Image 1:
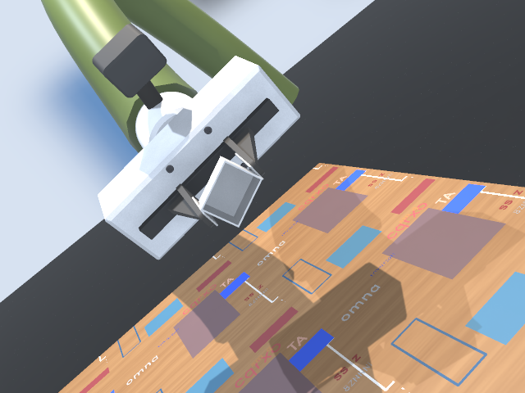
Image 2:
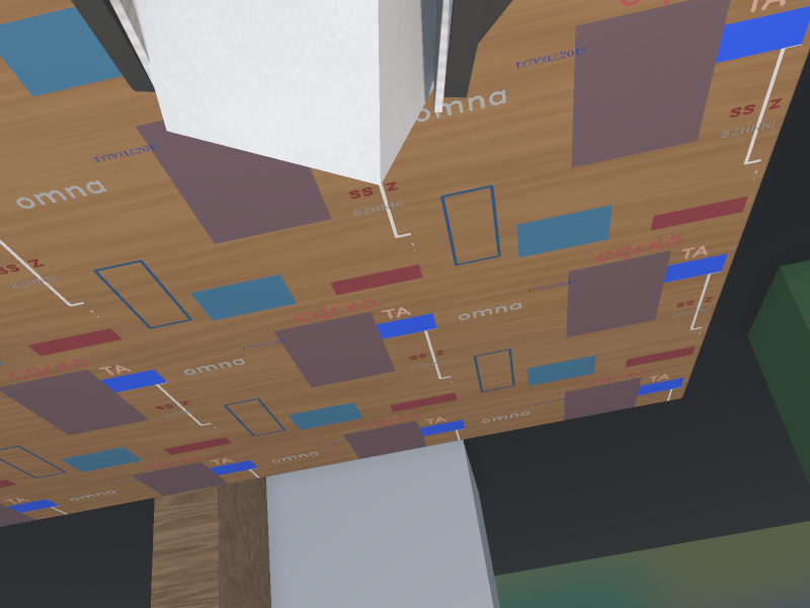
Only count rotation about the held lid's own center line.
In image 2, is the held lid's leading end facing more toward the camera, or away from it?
Away
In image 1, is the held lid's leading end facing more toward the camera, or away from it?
Toward
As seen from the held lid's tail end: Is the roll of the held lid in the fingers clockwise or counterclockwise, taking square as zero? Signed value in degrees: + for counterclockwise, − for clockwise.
-18.8
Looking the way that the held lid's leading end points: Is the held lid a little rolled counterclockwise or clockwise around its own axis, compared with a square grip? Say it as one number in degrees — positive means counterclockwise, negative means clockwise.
-18.8
